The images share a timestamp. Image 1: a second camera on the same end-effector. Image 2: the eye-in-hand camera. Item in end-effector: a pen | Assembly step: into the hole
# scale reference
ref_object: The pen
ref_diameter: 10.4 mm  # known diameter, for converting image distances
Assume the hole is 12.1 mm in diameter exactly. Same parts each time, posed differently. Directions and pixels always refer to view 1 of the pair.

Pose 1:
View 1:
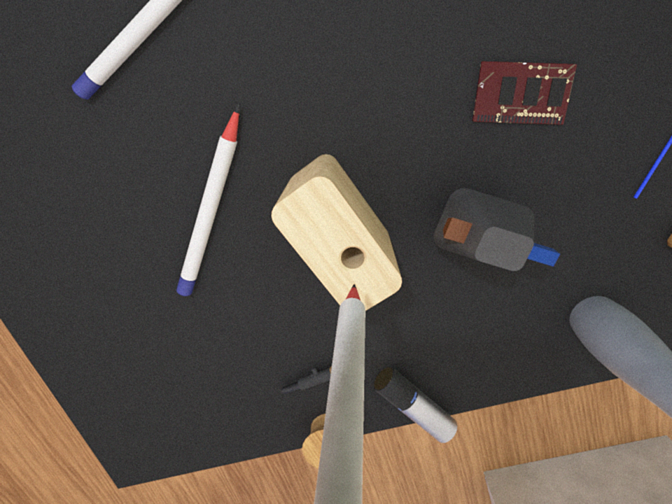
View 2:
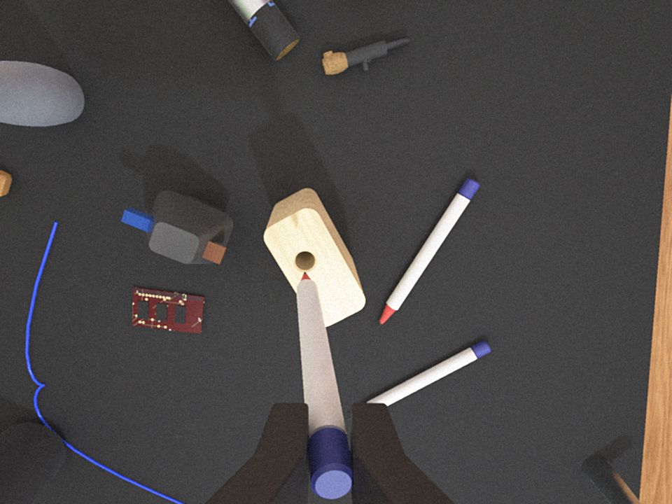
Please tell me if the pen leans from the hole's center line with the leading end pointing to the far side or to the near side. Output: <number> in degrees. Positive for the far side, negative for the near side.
0

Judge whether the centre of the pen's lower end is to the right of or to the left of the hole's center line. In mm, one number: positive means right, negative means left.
0.2

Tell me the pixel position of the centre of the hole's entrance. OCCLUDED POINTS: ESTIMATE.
(352, 258)

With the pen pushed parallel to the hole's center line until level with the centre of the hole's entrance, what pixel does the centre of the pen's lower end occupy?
(353, 263)

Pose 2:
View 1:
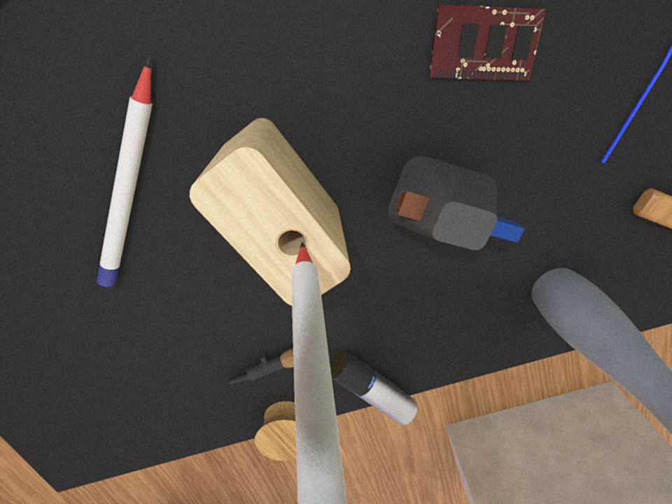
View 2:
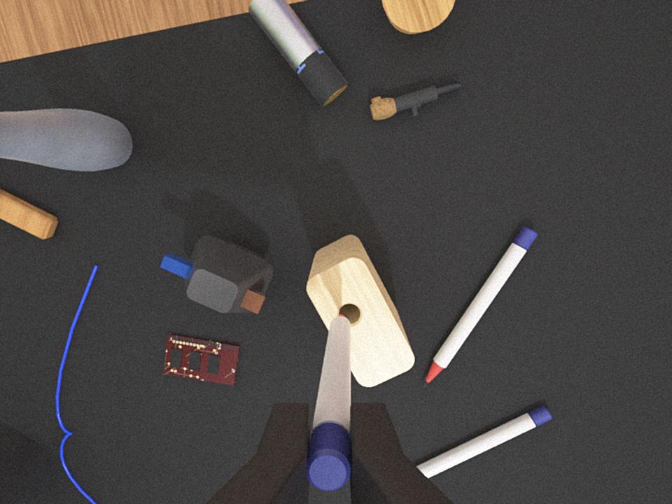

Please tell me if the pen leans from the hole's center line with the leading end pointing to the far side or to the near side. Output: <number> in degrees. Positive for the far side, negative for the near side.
-5

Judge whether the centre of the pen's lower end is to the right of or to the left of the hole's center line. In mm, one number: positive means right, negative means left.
4.4

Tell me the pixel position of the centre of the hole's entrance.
(292, 244)

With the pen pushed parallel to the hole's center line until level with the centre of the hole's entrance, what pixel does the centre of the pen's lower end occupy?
(302, 243)

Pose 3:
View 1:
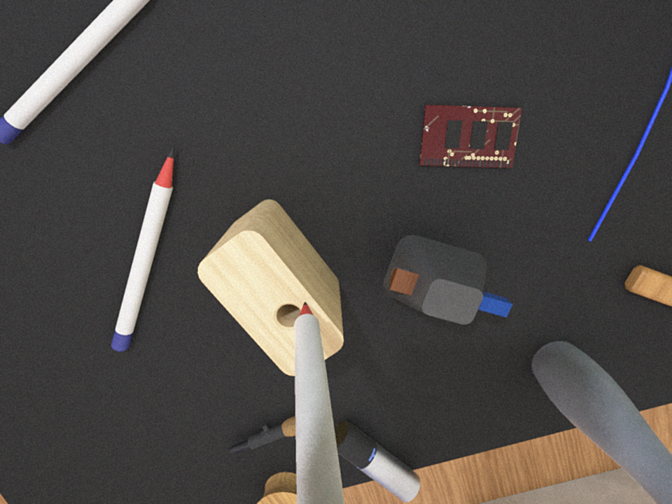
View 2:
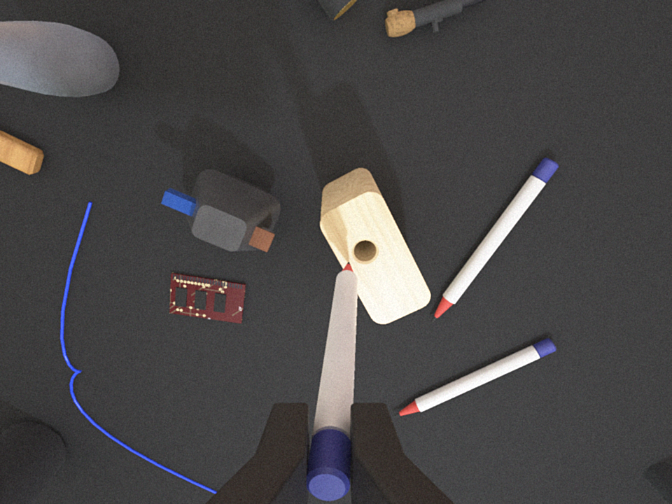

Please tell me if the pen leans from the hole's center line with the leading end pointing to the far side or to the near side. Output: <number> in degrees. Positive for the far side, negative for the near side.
1

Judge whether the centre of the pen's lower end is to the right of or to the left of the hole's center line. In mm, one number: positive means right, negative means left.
6.4

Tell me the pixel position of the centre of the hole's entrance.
(288, 316)

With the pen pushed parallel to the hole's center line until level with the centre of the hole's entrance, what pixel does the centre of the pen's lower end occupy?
(305, 302)

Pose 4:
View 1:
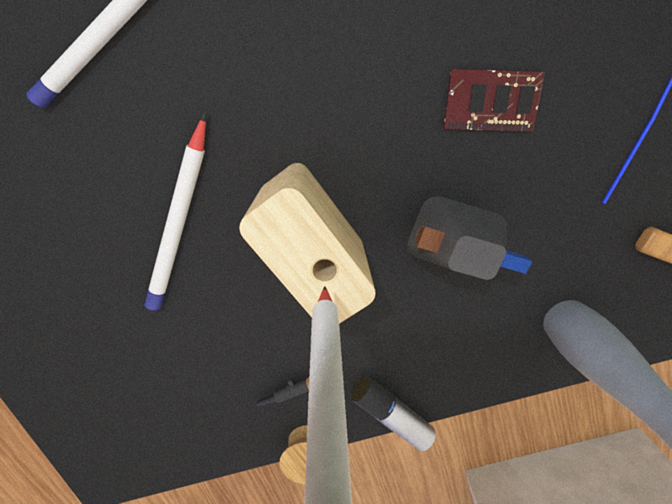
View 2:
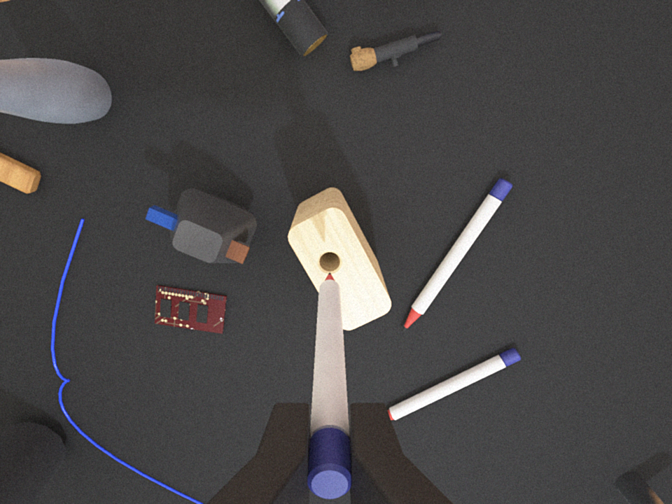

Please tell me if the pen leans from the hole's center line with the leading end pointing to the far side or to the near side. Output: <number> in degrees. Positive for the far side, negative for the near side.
0

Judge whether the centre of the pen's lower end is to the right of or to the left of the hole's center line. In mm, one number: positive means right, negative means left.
0.0

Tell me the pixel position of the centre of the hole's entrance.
(324, 271)

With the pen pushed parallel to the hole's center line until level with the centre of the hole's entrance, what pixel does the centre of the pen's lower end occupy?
(324, 271)
